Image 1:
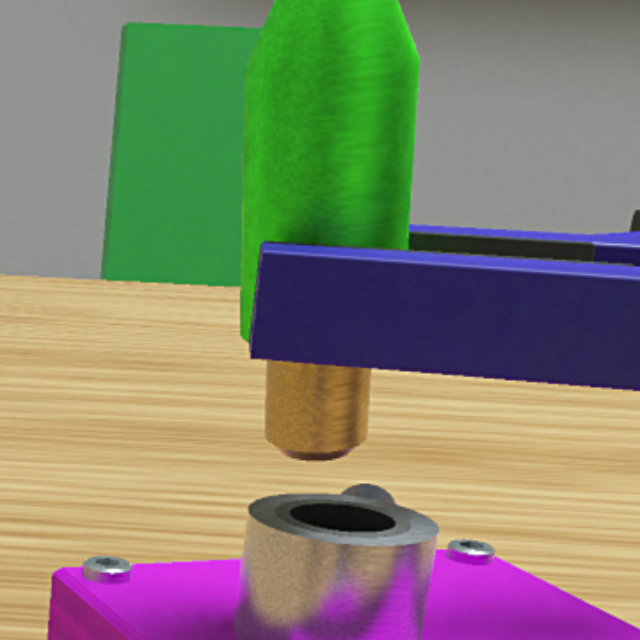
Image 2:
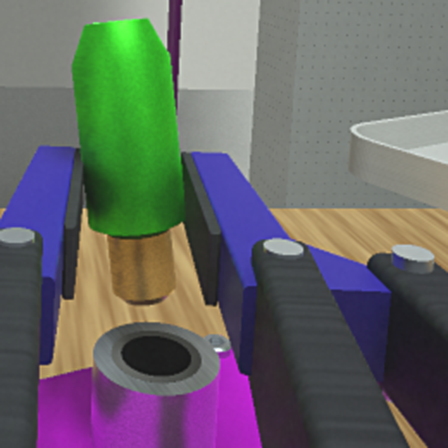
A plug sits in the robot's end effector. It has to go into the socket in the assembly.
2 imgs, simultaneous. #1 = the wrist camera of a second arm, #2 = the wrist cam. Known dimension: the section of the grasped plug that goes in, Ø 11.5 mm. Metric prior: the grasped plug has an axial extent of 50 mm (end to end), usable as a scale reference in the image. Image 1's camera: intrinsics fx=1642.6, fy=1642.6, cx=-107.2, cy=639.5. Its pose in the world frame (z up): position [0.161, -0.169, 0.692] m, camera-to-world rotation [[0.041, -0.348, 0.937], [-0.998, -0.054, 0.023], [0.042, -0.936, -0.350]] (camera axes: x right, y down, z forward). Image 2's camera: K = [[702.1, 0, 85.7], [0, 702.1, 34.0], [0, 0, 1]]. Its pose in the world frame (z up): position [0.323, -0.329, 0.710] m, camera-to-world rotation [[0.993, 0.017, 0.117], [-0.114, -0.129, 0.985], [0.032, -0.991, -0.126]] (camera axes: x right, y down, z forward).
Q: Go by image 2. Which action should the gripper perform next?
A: Swing the plug's back end 9 degrees to the right and 5 degrees toward the viewer, pivoting on its tip. Shift the plug 2.4 mm to the right and 4.2 mm toward the viewer. Then slide it straight in.
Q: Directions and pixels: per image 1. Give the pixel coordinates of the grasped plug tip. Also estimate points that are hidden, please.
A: (315, 448)
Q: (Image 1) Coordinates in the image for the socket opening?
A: (342, 517)
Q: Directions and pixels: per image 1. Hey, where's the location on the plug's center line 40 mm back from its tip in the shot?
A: (330, 89)
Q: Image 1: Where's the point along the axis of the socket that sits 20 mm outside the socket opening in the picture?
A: (366, 349)
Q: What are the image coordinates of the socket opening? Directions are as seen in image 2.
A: (156, 355)
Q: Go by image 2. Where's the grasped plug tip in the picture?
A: (145, 296)
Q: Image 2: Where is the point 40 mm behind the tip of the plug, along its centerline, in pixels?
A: (121, 74)
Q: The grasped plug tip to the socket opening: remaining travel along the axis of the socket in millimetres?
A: 8.5 mm
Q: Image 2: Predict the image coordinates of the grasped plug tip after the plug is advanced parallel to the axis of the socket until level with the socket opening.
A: (143, 340)
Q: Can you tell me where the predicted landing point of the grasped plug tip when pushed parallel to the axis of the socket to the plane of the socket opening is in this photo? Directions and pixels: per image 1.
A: (305, 519)
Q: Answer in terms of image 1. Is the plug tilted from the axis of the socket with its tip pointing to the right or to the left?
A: right
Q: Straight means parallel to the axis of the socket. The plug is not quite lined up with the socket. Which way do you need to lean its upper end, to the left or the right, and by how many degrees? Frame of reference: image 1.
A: To the right, 5°
